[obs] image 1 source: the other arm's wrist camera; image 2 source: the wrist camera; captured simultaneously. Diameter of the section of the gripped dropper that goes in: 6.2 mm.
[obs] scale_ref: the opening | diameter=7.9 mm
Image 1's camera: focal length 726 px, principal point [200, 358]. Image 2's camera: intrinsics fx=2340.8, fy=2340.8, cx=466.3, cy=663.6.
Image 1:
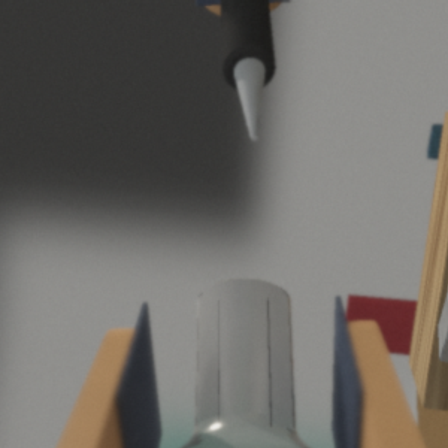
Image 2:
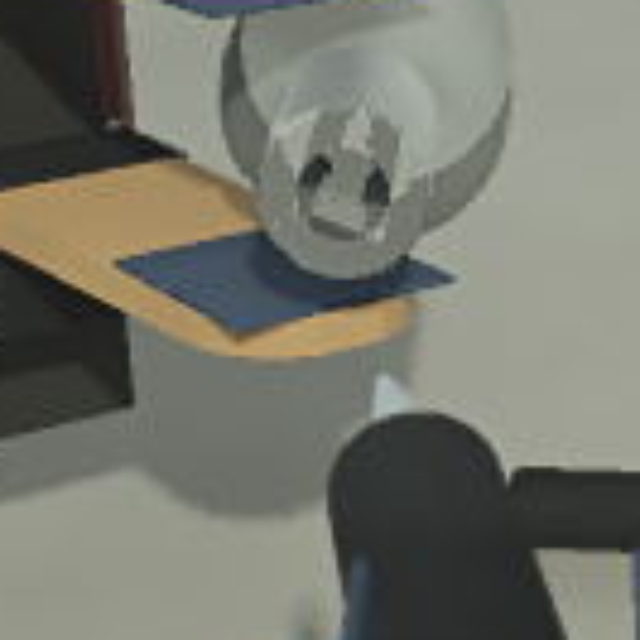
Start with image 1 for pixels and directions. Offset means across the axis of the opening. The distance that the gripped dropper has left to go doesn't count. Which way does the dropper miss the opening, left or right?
right
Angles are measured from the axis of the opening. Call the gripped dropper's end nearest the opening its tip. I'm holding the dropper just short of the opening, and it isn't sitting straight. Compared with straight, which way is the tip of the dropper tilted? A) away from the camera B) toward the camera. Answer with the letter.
B
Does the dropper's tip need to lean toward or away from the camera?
It needs to lean away from the camera.
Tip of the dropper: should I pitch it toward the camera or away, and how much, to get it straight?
Away, 8.1°
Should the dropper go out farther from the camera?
No
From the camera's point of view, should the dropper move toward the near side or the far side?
Toward the near side.
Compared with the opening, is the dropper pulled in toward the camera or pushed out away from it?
Pushed out
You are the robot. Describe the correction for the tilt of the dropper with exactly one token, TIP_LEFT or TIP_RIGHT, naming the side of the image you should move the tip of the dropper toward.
TIP_LEFT
